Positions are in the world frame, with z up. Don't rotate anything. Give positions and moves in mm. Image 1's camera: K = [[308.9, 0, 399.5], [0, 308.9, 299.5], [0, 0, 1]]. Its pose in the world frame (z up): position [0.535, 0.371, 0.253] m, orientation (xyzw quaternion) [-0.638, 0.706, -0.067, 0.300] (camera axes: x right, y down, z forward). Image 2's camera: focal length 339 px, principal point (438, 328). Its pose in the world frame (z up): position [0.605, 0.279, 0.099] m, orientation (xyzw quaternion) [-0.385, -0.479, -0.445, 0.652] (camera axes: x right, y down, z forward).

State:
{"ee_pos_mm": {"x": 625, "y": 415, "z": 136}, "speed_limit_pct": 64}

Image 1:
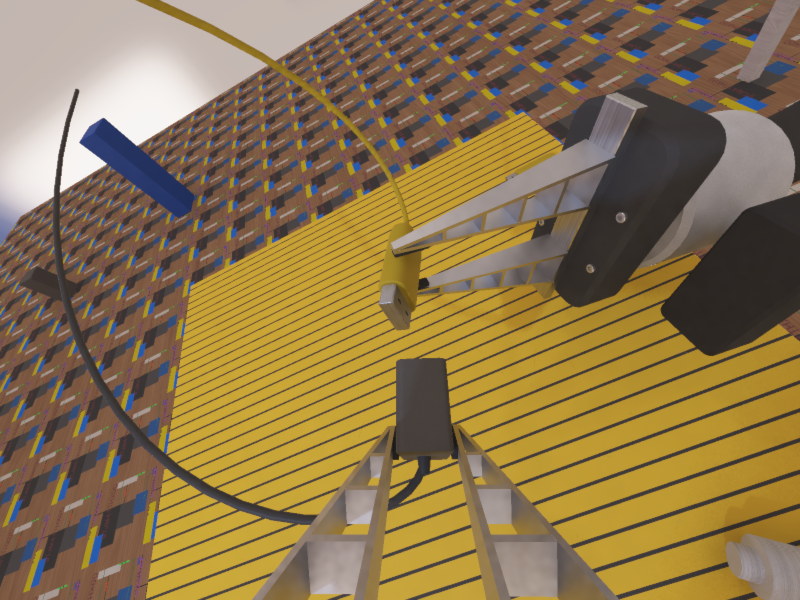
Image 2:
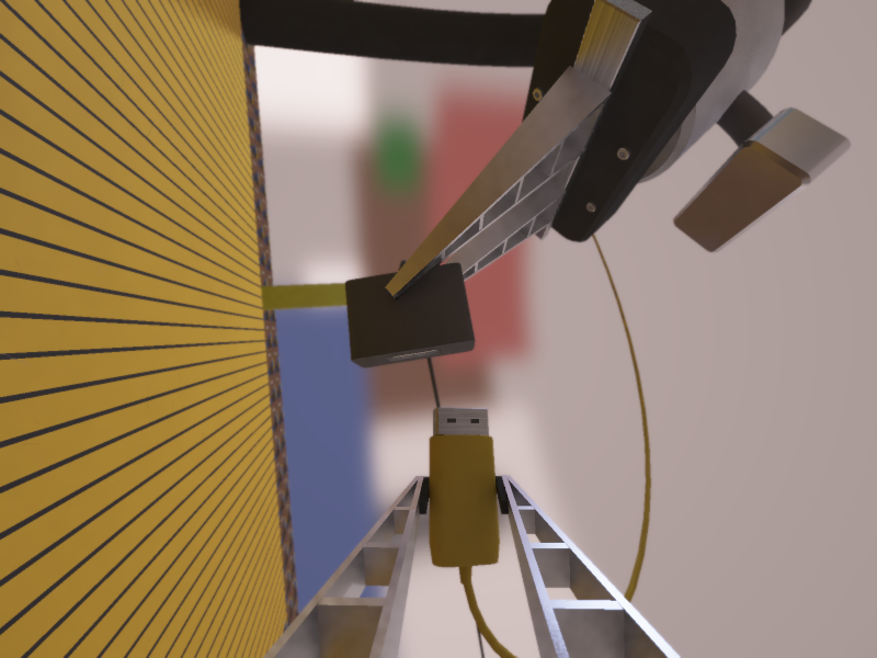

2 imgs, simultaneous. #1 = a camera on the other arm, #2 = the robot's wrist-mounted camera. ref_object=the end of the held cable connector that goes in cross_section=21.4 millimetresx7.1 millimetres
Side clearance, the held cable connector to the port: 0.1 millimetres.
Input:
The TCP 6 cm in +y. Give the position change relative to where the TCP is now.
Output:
{"x": 0, "y": 60, "z": 0}
